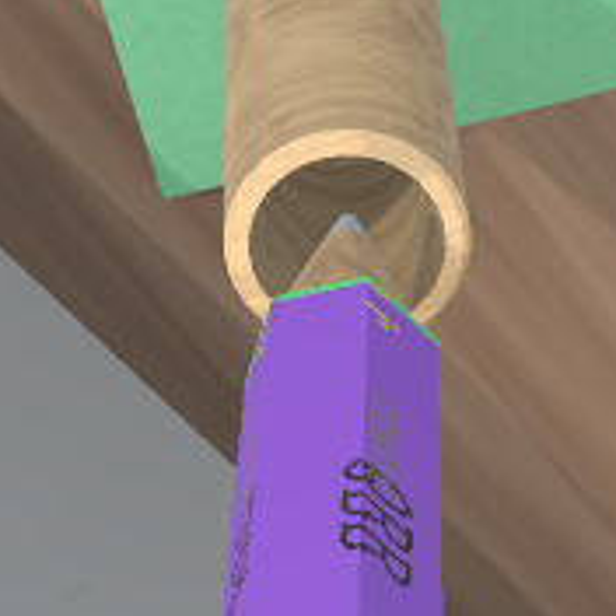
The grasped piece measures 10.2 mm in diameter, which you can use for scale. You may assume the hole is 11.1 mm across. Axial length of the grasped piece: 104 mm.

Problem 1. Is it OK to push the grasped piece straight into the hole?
Not yet. Swing the grasped piece's tail end 2.7° right, pivoting on its leading end. Move the grasped piece 2.0 mm to the far side. Then slide it straight in.
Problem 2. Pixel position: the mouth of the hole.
(347,244)
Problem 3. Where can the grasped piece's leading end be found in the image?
(348,221)
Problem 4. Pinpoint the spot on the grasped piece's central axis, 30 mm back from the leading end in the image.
(335,499)
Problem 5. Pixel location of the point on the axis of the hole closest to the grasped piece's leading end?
(347,254)
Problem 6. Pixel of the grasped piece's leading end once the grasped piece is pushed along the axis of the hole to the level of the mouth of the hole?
(347,212)
